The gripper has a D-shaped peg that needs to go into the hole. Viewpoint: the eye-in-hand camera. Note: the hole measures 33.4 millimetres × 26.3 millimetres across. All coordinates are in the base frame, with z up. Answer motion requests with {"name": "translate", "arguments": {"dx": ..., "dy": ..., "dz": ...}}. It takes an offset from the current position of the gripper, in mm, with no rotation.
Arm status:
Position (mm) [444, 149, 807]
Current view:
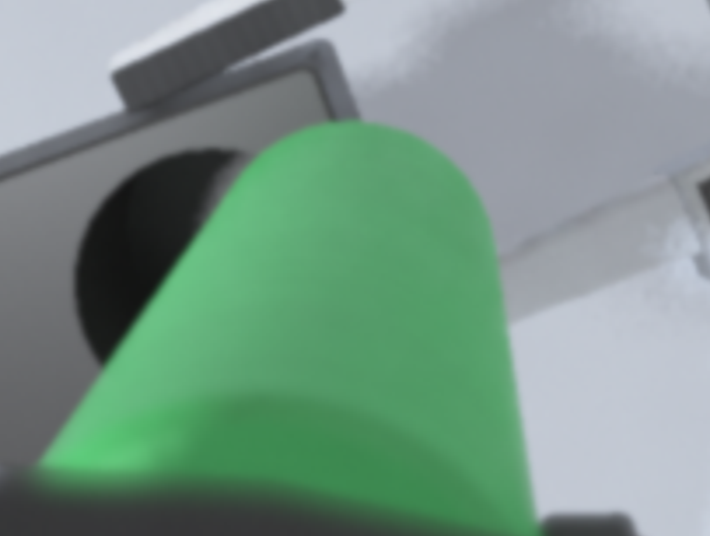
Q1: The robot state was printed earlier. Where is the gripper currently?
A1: [444, 149, 807]
